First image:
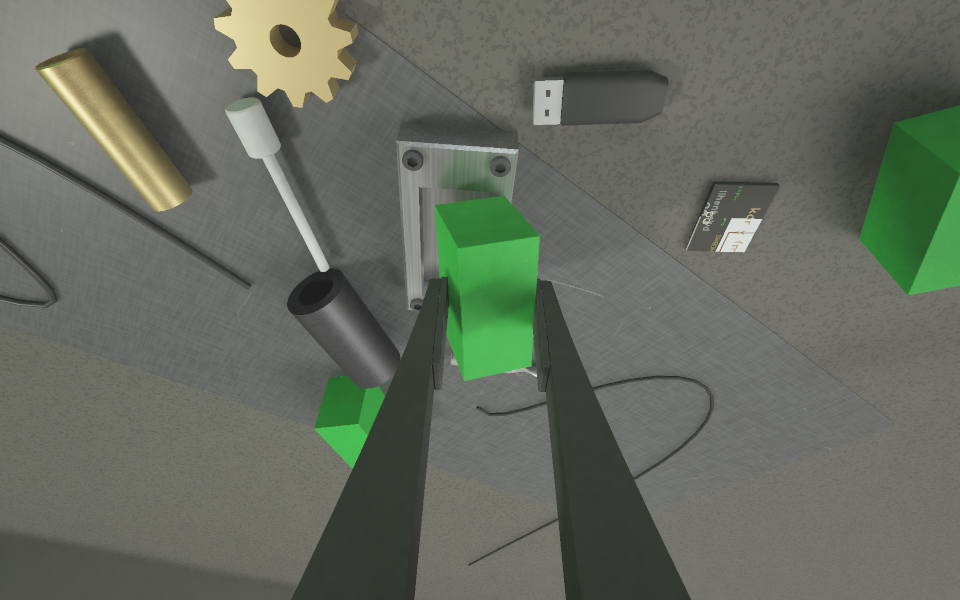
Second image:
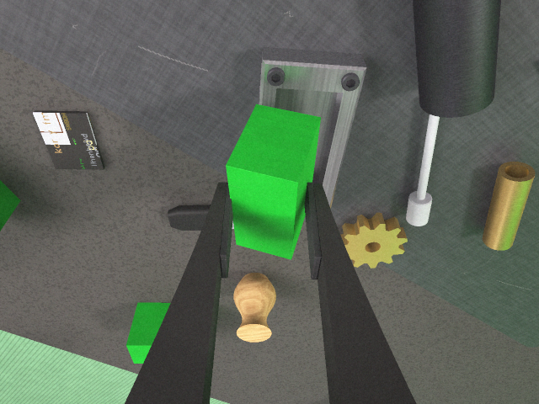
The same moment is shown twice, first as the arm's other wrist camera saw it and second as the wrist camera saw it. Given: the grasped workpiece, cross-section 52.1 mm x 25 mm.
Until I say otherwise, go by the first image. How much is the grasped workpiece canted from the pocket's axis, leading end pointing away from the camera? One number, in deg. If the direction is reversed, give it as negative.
+13
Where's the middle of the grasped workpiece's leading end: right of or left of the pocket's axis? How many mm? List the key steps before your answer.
Leading end at (471, 265), pocket at (454, 249)
Gap along the axis ≈ 8.9 mm
Pushed straight in, it lands at (472, 250)
Its miss has a component of 17.7 px right
Scale that way ≈ 2.58 px/mm
Offset = 17.7 / 2.58 = 6.9 mm
So: Right, 6.9 mm
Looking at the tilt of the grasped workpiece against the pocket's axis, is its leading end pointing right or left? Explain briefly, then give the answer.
Leading end at (471, 265)
30 mm back along its center line: (496, 310)
If it were straight, that would be at (469, 326)
The difference has a component of 26.2 px right
At about 3.05 px/mm, that's 26.2 / 3.05 = 8.6 mm
Its rear end leans asin(8.6 / 30) = 17° that way, so its leading end points left
So: Left
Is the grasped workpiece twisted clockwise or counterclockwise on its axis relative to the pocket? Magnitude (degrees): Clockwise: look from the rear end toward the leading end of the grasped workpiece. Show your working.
Across its leading end, its midline runs from (439, 270) to (503, 260)
Matched to the pocket, that would run from (439, 269) to (503, 262)
So it's rolled about 3° counterclockwise
So: Counterclockwise, 3°
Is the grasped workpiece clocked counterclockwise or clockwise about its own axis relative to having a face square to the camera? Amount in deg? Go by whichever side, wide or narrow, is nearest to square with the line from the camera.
Clockwise, 24°
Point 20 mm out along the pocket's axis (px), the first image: (451, 285)
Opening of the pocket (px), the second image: (300, 146)
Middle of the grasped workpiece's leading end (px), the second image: (285, 157)
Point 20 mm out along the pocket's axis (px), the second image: (304, 175)
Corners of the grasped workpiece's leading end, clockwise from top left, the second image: (256, 103), (321, 117), (309, 201), (259, 188)
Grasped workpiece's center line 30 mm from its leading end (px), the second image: (264, 213)
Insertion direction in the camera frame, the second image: [0.01, -0.67, 0.74]
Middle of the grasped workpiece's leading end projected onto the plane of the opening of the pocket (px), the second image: (285, 145)
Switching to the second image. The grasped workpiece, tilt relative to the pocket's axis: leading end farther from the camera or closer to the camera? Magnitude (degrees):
Closer, 9°
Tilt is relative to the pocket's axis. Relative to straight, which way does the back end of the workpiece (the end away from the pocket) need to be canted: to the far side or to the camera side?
Camera side
